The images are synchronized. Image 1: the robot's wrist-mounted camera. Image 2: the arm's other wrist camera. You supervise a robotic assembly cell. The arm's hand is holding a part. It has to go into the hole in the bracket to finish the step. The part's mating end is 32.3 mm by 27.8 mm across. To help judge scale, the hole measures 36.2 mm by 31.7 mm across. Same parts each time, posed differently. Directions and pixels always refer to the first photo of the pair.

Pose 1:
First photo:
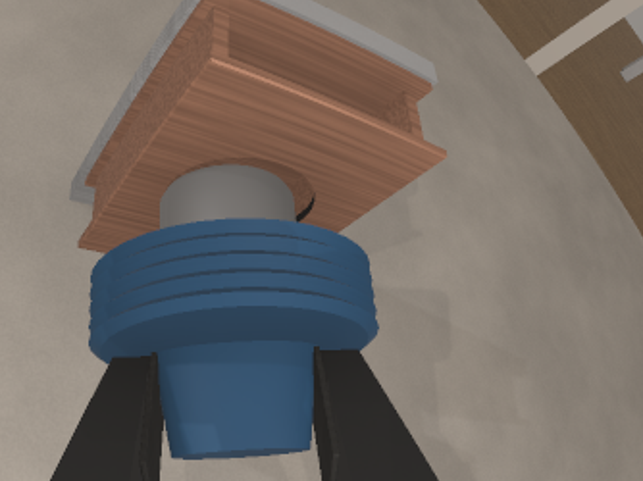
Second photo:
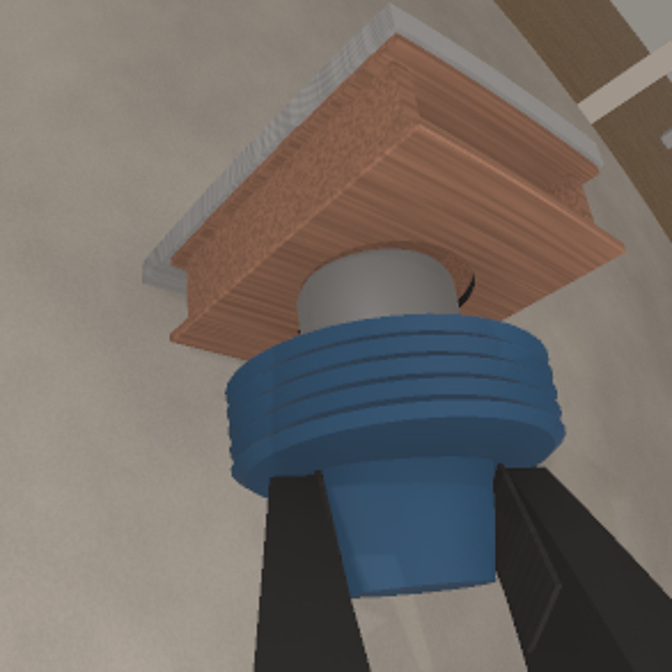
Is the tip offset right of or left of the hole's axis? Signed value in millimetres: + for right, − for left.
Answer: -2.7

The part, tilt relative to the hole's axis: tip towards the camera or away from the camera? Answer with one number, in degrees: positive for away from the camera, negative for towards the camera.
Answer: -1

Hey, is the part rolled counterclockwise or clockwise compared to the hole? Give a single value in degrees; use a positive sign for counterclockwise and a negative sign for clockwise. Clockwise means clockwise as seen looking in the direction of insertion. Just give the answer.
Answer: 30

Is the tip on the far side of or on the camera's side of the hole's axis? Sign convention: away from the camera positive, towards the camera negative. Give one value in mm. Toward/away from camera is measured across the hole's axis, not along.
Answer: -1.4
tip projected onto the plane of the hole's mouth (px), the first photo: (226, 198)

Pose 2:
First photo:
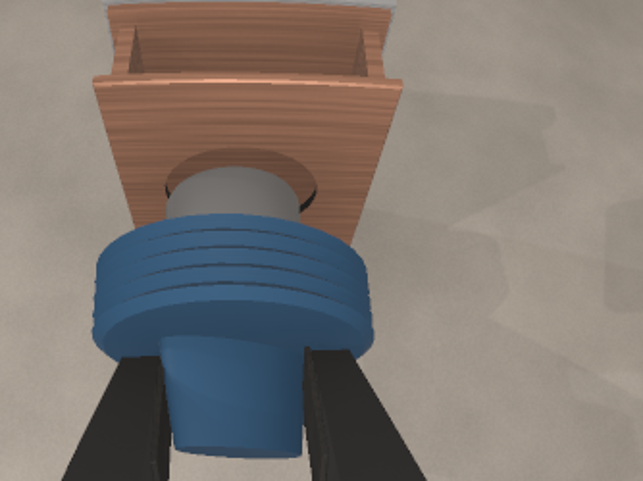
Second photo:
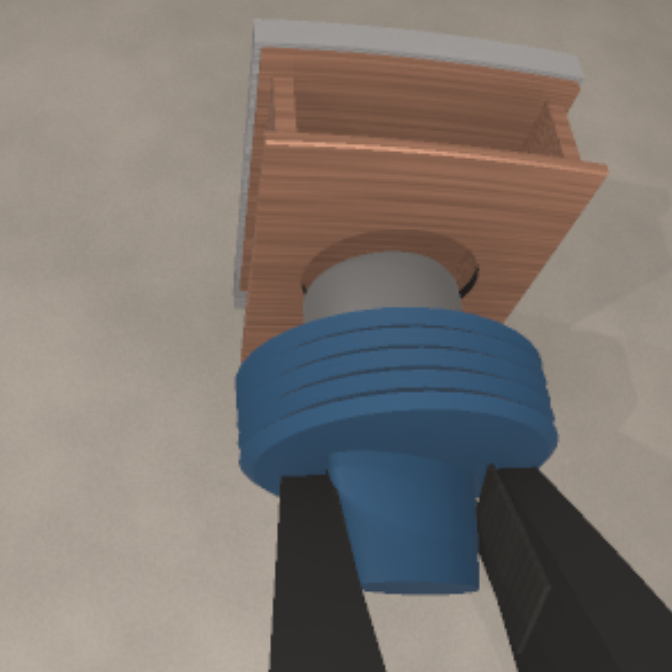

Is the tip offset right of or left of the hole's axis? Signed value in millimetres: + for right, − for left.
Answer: -1.7

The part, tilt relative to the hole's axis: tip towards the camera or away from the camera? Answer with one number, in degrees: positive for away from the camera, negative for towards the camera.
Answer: 3

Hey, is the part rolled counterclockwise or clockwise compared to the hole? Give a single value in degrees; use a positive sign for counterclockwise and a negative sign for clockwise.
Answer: -27

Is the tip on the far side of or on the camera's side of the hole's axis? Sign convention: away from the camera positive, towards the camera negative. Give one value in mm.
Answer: 1.9
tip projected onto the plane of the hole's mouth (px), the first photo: (232, 195)

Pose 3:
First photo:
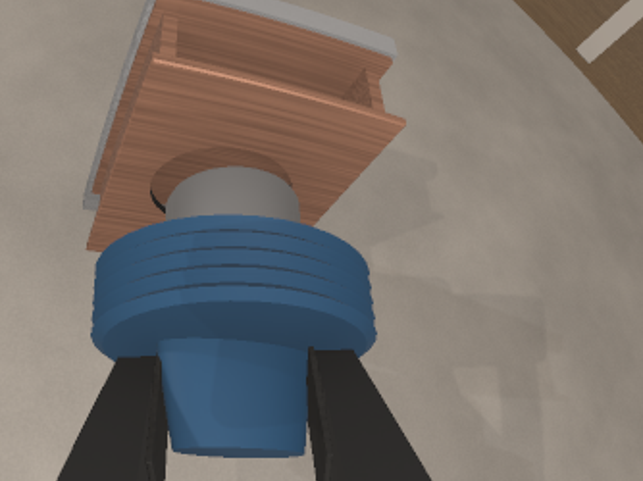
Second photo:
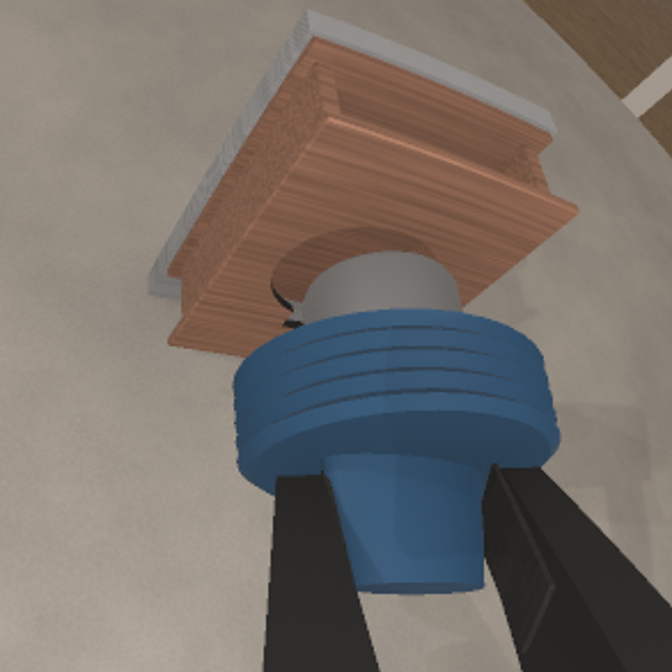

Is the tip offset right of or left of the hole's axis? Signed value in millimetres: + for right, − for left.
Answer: 2.5

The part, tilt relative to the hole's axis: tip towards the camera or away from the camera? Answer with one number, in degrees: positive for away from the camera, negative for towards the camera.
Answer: 0

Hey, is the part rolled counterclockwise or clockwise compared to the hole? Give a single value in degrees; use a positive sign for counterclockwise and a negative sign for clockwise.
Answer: 0

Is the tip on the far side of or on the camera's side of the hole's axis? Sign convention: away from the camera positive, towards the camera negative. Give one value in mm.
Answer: -5.9
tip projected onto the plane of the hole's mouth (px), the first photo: (231, 175)

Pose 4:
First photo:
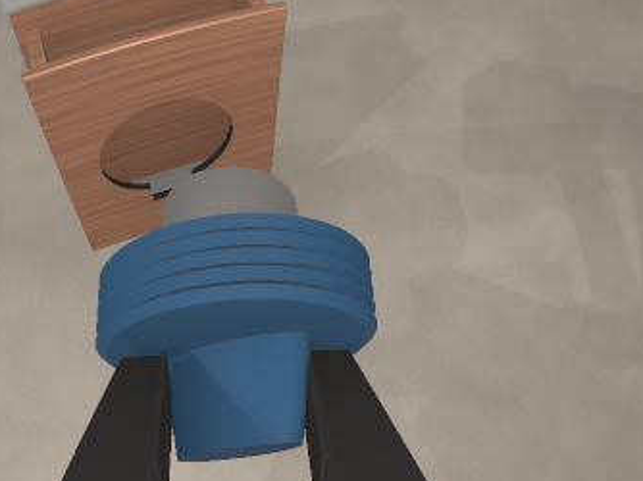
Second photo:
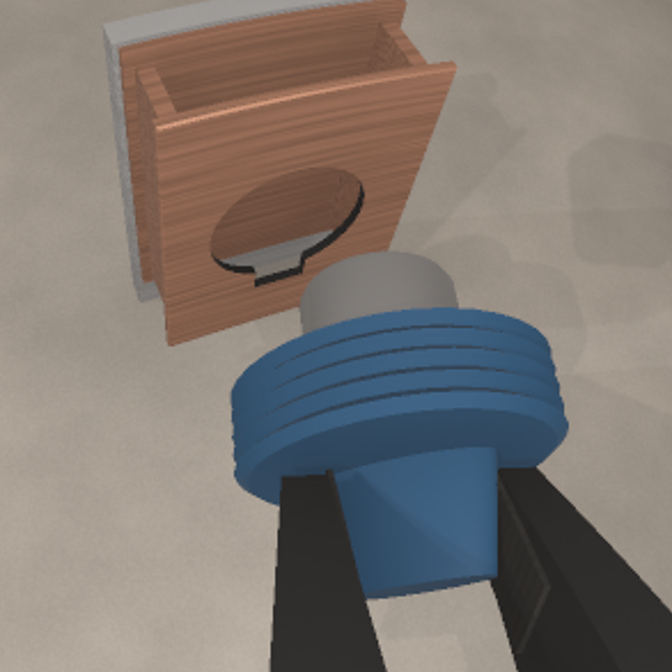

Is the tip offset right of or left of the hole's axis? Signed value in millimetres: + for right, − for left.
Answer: 8.1

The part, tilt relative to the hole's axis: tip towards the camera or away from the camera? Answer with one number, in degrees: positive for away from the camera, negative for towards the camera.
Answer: 5

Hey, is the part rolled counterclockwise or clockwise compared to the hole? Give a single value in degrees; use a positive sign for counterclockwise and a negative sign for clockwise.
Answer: 28

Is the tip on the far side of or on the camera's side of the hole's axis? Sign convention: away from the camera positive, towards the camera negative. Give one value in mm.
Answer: -1.9
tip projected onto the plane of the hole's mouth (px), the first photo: (198, 129)
